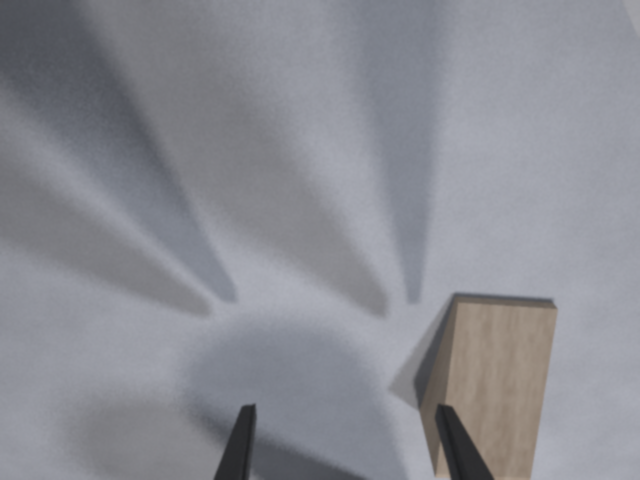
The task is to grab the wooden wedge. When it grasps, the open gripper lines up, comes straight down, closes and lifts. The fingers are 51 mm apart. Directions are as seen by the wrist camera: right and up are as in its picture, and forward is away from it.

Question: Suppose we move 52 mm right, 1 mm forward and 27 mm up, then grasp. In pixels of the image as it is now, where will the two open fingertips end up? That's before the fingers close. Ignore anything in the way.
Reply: (438, 314) and (615, 314)

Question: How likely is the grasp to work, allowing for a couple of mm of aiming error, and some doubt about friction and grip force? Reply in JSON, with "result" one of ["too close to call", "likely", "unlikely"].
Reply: {"result": "unlikely"}

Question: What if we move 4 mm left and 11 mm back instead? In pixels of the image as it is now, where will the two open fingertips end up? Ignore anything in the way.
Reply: (233, 427) and (430, 426)
